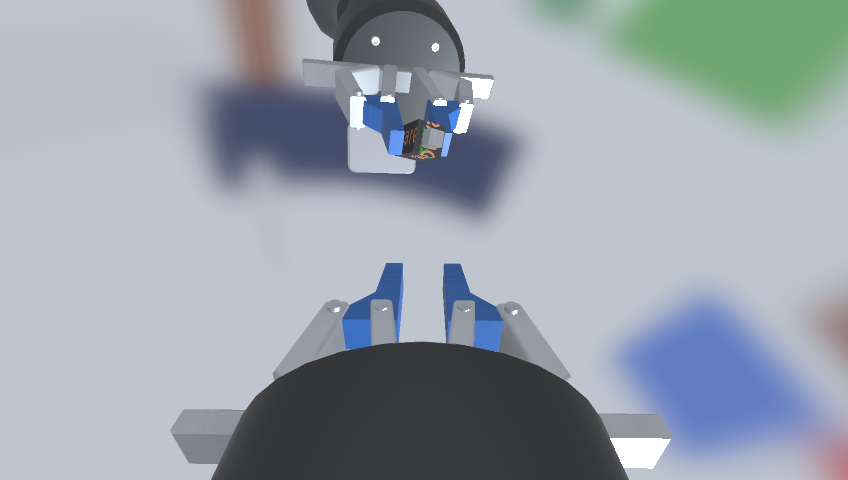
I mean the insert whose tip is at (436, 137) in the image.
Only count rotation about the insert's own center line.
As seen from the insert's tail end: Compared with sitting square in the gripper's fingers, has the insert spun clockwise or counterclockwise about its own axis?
counterclockwise
